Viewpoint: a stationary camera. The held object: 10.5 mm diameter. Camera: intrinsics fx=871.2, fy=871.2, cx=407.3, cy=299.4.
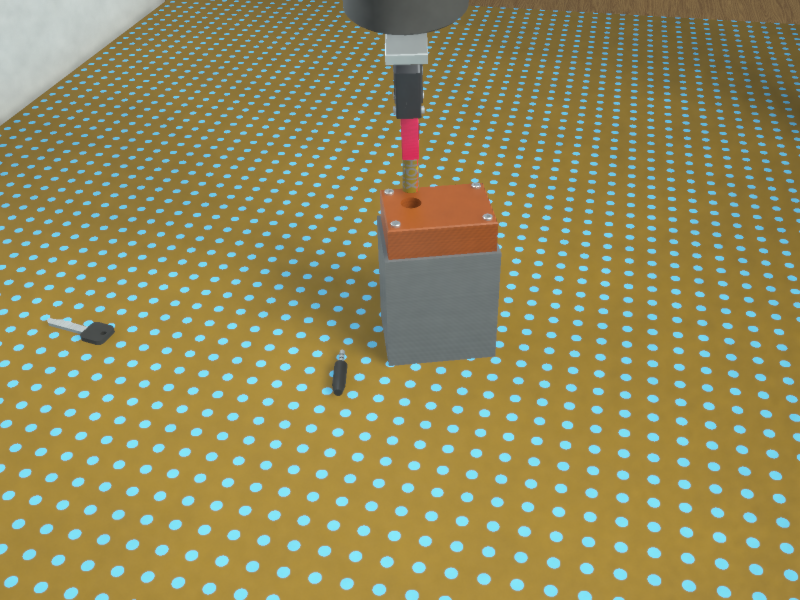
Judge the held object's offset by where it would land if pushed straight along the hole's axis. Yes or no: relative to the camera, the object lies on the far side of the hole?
Yes
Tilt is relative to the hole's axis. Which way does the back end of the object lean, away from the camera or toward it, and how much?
Away from the camera, 9 degrees.
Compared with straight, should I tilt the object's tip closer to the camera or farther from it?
Farther from the camera.
